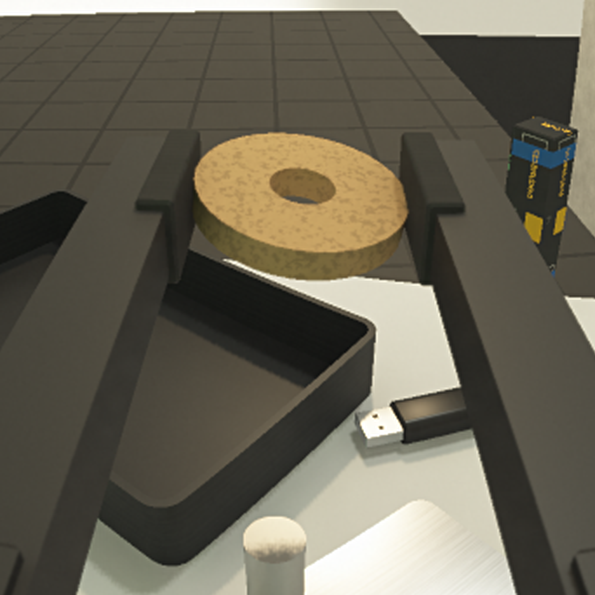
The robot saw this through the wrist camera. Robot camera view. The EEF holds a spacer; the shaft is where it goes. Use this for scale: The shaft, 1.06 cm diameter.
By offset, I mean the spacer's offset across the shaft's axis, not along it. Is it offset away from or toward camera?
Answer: Away
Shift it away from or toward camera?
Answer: Toward
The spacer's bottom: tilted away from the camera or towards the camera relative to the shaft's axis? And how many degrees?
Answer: 7° away
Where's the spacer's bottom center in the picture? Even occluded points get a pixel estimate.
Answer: (297, 214)
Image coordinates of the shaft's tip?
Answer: (274, 539)
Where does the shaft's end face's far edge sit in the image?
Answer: (274, 516)
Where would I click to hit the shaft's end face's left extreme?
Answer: (243, 539)
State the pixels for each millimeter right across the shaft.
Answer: 6.0
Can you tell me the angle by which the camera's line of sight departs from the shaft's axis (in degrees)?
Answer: 37
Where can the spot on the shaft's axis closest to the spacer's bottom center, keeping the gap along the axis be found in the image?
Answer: (269, 319)
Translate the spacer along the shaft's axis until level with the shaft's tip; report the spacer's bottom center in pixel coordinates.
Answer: (296, 421)
